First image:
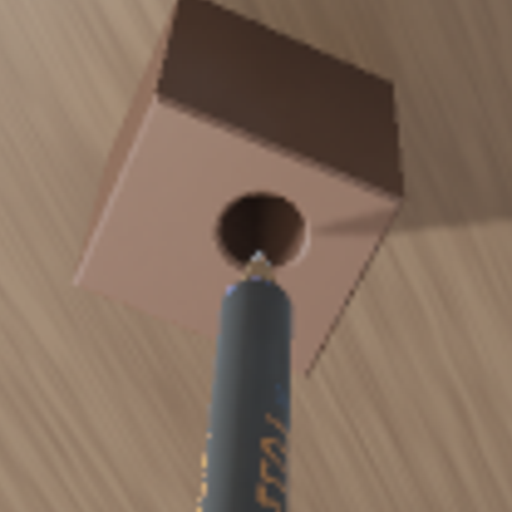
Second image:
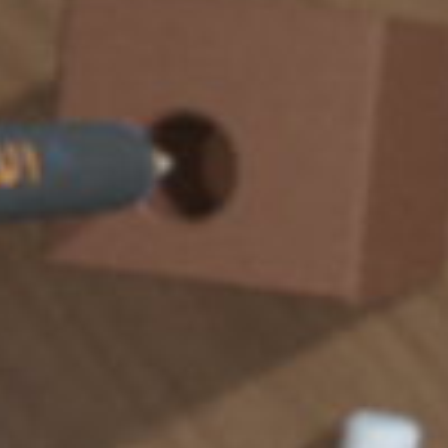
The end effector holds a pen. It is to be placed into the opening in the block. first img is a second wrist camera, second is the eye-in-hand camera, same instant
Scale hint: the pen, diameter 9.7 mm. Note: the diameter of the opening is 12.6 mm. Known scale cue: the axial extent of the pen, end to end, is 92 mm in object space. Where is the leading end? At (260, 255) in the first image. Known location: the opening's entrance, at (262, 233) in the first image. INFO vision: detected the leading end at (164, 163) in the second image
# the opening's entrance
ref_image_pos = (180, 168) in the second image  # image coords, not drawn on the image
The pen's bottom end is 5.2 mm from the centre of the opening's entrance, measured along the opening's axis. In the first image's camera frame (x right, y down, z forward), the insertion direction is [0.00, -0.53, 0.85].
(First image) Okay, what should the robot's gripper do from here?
It's lined up and straight, so push it straight in.
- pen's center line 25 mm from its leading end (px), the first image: (254, 345)
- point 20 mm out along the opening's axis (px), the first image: (258, 301)
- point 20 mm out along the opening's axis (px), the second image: (117, 173)
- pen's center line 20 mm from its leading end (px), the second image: (97, 167)
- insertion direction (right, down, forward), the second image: [0.26, -0.06, 0.96]
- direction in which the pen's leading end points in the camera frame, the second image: [0.26, -0.06, 0.96]
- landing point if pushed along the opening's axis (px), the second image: (180, 162)
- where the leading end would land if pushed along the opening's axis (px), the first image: (261, 238)
